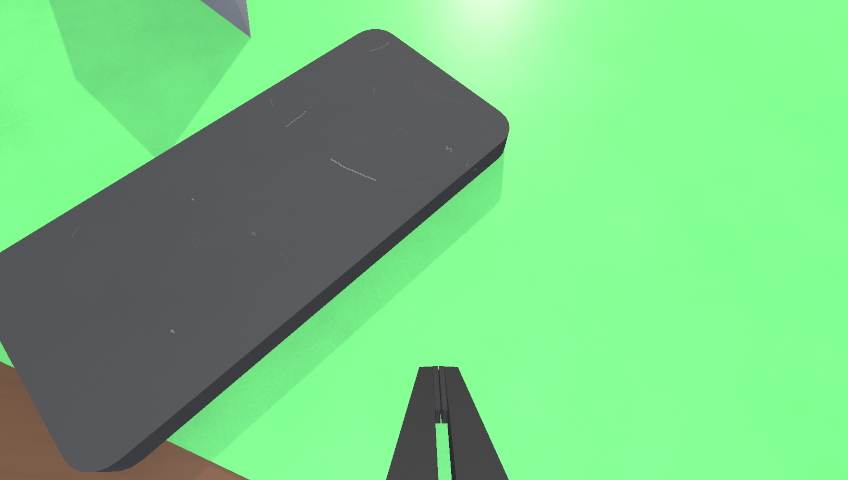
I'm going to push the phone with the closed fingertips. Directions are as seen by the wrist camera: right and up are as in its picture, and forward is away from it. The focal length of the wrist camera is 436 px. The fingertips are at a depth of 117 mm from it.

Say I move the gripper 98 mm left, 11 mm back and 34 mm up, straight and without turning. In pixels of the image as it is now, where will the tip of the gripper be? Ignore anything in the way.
[37, 245]

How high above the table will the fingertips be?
30 mm

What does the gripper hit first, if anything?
Nothing
